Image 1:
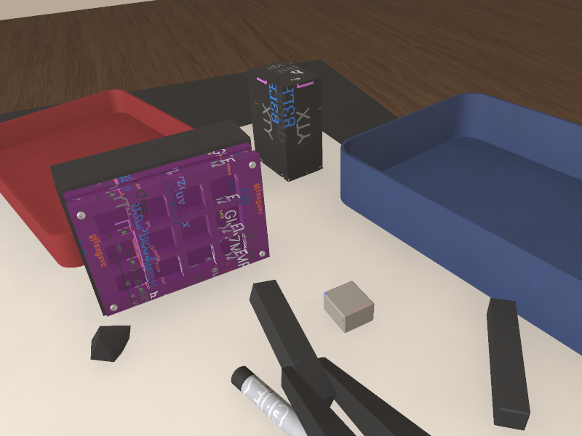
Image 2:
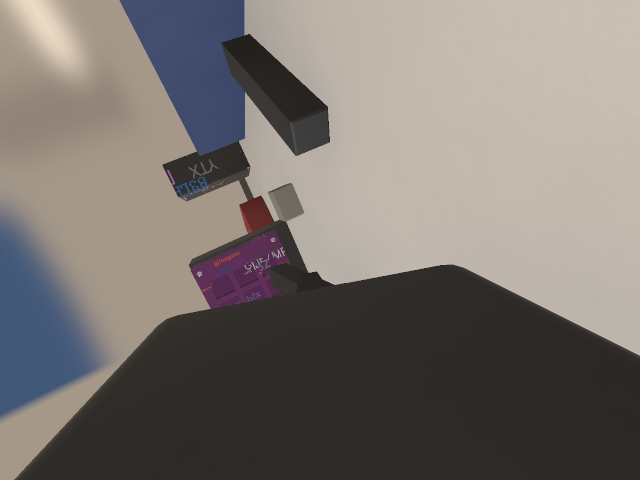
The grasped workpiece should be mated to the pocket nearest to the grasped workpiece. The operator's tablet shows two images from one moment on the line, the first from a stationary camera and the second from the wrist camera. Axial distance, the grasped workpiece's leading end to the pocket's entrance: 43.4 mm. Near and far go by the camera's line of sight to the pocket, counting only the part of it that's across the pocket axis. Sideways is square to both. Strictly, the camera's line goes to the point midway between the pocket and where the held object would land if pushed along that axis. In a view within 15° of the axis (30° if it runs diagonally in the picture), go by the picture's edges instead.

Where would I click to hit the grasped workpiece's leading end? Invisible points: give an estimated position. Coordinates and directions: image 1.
(261, 289)
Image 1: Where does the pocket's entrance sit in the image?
(234, 247)
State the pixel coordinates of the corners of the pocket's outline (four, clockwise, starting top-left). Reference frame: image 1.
(219, 241), (244, 232), (247, 253), (223, 262)
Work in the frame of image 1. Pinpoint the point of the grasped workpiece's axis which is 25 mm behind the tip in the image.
(278, 321)
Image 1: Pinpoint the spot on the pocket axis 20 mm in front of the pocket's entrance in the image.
(246, 264)
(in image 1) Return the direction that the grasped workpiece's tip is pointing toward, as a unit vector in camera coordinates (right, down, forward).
[-0.41, -0.64, 0.65]
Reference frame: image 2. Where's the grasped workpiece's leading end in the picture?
(278, 273)
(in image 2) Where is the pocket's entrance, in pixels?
(268, 264)
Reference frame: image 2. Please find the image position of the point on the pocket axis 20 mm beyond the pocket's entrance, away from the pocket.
(271, 269)
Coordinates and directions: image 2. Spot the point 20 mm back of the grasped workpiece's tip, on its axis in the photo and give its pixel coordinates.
(288, 279)
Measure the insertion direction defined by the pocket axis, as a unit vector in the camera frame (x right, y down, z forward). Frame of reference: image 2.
[-0.27, -0.12, 0.95]
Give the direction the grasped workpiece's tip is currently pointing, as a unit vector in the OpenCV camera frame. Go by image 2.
[-0.44, -0.10, 0.89]
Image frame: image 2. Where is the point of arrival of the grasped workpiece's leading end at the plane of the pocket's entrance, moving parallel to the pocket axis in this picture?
(270, 263)
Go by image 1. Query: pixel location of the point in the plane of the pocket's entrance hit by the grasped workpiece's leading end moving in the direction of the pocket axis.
(234, 250)
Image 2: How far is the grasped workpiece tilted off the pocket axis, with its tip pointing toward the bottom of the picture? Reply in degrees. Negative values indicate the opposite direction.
+1
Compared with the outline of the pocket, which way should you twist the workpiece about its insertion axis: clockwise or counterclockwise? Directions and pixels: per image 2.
Twist it counterclockwise.
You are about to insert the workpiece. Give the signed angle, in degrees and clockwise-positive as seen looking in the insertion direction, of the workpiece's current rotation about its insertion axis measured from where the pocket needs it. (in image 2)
+12°
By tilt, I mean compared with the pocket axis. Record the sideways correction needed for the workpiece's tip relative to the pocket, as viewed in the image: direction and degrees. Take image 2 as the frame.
Right, 11°
